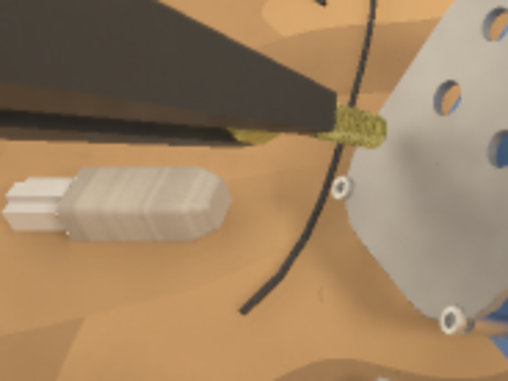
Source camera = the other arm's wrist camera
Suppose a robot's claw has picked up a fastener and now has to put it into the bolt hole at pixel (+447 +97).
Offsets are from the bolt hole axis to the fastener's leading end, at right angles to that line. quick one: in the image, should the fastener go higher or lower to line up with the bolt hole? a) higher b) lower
a
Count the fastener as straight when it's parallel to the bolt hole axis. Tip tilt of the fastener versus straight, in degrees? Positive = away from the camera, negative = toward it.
+8°
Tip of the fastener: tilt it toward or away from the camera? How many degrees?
Toward, 8°
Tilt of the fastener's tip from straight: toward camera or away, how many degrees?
Away, 8°
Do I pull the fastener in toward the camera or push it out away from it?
Pull it in toward the camera, 10 mm.
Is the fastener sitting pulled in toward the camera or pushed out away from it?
Pushed out away from the camera, 10 mm.
